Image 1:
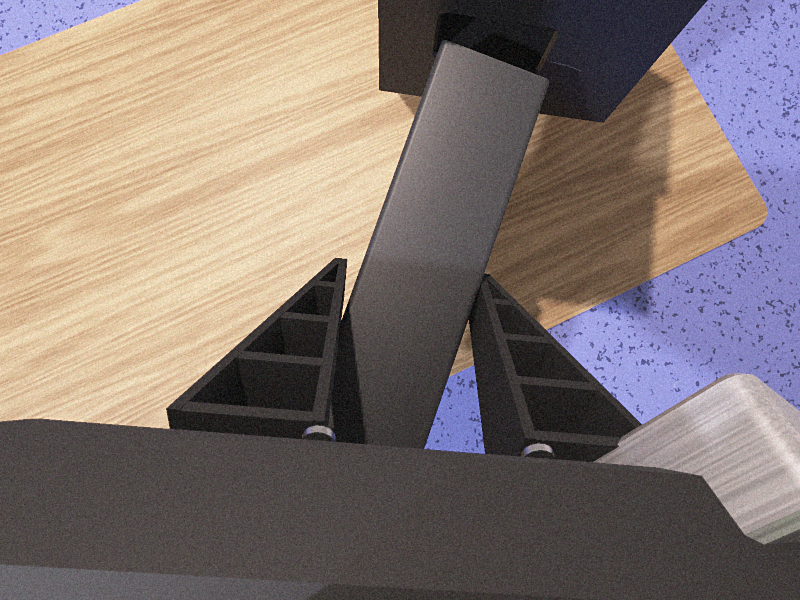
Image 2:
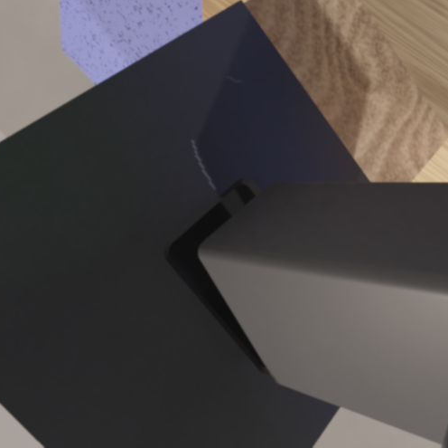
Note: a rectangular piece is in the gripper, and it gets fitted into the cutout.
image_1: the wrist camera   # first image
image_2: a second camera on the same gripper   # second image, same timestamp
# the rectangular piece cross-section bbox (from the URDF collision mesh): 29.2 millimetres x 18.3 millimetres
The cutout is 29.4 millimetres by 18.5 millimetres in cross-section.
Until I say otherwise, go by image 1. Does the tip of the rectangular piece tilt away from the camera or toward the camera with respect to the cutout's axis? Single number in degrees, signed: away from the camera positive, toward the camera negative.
-4

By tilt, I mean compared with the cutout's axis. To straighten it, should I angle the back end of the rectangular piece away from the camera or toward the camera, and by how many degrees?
Toward the camera, 4 degrees

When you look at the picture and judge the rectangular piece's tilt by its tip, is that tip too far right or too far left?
The tip is too far right.

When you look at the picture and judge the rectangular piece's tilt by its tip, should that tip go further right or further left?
The tip should go further left.

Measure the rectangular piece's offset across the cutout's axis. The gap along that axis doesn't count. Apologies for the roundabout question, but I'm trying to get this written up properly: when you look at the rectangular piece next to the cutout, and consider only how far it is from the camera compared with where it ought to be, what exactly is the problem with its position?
It's too close to the camera

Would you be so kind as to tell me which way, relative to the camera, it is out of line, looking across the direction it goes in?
Toward the camera

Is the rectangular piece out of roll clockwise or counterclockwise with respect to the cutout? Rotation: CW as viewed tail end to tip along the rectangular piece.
Clockwise

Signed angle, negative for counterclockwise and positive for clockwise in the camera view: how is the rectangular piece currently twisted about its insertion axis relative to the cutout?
4°
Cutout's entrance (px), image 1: (491, 45)
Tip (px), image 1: (488, 76)
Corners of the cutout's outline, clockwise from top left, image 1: (441, 14), (556, 31), (536, 72), (435, 57)
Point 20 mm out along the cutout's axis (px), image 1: (483, 113)
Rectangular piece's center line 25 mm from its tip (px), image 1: (458, 162)
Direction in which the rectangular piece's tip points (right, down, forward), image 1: [0.33, -0.94, 0.07]
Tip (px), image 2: (278, 281)
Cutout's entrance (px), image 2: (257, 273)
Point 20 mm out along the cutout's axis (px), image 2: (313, 277)
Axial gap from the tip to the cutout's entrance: 10 mm
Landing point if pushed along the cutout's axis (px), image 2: (252, 279)
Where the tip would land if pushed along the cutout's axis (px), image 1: (492, 42)
